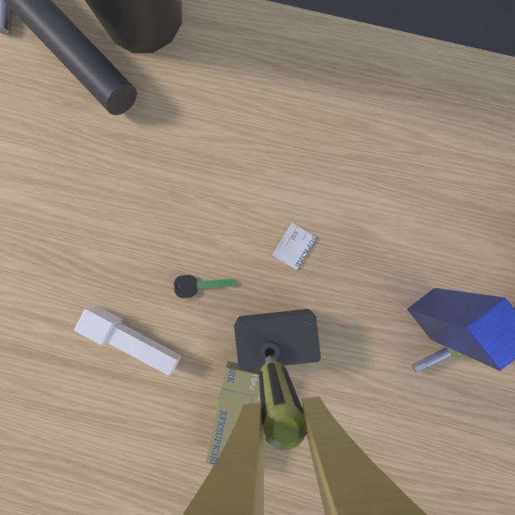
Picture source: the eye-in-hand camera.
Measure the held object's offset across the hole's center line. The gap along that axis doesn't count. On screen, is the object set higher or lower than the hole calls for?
higher
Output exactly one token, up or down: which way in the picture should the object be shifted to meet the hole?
down
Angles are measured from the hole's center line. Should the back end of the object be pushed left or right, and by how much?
Left, 2°
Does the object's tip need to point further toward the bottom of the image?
No
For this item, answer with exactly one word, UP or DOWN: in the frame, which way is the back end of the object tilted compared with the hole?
UP
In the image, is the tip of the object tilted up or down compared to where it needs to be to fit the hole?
down
